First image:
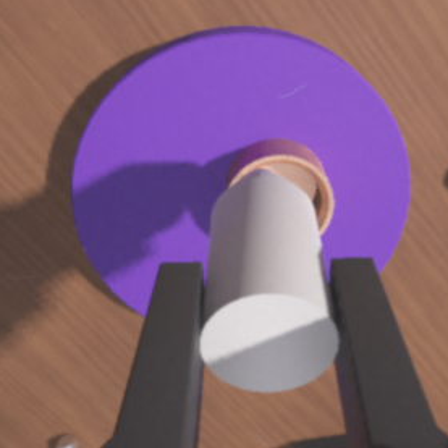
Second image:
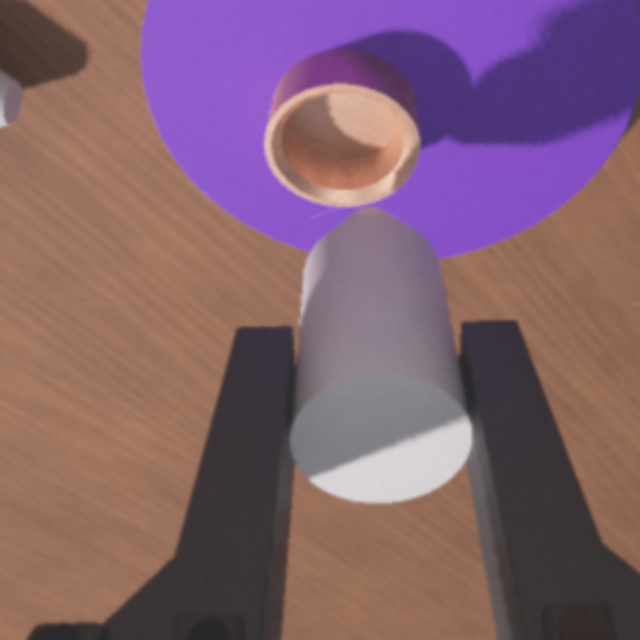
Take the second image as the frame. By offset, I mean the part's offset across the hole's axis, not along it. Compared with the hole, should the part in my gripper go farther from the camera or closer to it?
It should go closer to the camera.
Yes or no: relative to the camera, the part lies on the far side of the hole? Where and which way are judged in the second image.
Yes
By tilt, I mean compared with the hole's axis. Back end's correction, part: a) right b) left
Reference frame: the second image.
b
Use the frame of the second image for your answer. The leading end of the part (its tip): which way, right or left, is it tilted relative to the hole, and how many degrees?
Left, 2°
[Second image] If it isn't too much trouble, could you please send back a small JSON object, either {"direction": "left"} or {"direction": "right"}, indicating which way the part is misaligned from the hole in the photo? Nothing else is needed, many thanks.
{"direction": "right"}
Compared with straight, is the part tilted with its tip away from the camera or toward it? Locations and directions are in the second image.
It's tilted with its tip away from the camera.
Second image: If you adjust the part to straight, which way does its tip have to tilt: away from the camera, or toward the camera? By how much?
Toward the camera, 9 degrees
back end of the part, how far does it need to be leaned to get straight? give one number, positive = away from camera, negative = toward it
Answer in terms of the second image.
+9°
